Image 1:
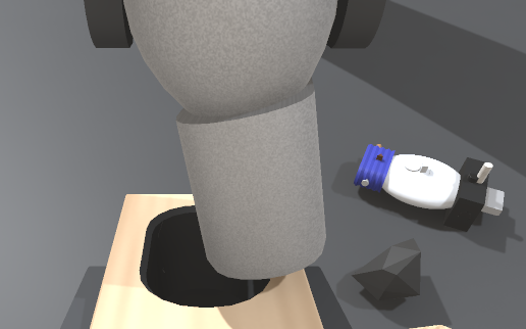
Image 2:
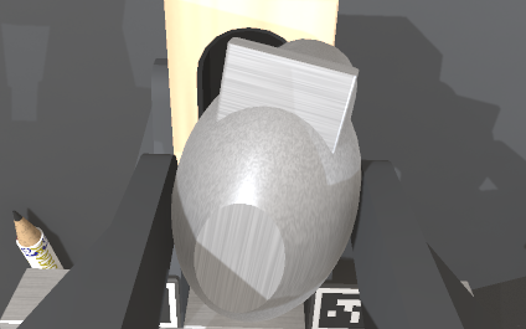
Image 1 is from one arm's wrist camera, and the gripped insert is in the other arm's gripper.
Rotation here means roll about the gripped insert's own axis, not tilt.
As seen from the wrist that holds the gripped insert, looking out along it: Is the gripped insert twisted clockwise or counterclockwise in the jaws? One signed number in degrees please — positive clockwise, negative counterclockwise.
9
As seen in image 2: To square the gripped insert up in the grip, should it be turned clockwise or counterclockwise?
Counterclockwise
